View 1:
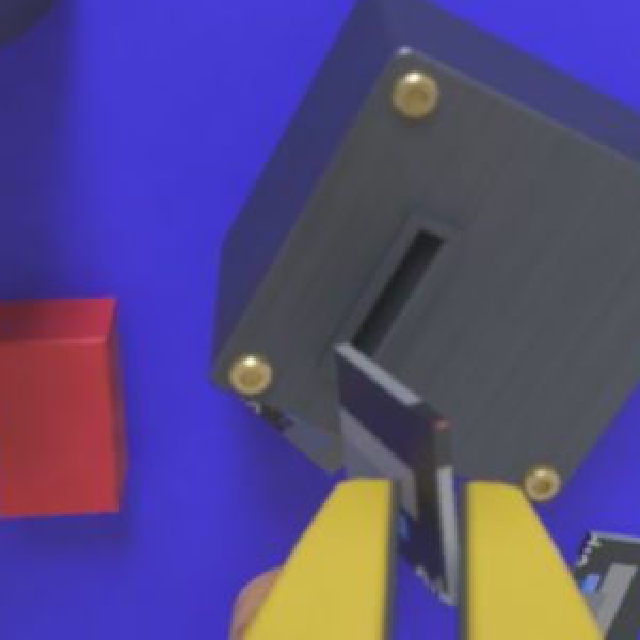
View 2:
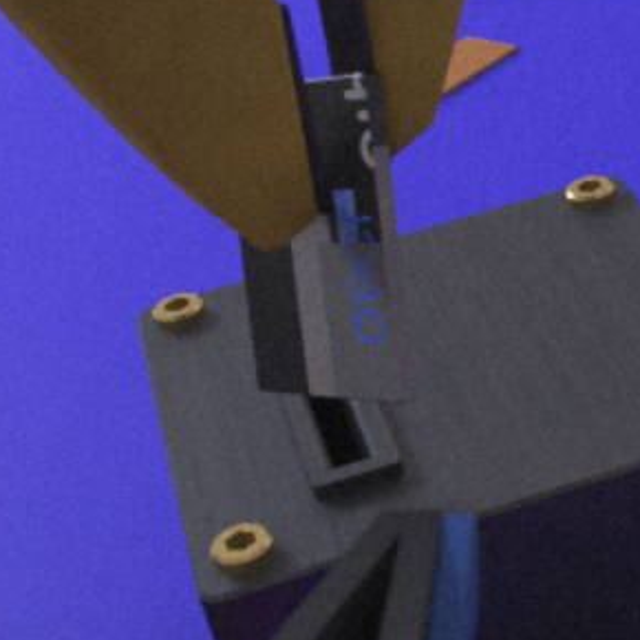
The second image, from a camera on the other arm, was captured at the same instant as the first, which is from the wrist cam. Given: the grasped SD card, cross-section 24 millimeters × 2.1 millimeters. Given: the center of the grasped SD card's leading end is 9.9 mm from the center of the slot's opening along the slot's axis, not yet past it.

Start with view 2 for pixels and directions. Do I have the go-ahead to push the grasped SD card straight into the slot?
Not yet. Tilt the grasped SD card's tail end 8° to the left and 23° toward the viewer, pivoting on its leading end. Turn it 30° clockwise, as seen from its tail end. Shift the grasped SD card 15 mm away from the viewer. Then push it straight in.
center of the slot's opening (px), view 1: [391, 305]
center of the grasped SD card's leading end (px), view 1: [347, 421]
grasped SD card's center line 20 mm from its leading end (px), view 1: [405, 475]
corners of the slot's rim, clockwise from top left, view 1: [421, 231], [445, 242], [362, 374], [338, 365]
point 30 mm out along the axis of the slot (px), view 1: [416, 432]
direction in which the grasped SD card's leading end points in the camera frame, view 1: [-0.45, -0.10, 0.89]
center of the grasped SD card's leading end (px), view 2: [335, 395]
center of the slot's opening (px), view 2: [328, 398]
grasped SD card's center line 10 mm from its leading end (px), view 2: [323, 298]
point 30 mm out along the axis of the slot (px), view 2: [264, 162]
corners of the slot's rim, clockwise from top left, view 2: [289, 348], [325, 337], [371, 454], [332, 466]
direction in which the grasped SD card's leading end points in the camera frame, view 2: [0.10, 0.98, 0.14]
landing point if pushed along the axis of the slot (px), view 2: [355, 472]
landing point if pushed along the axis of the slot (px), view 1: [343, 381]
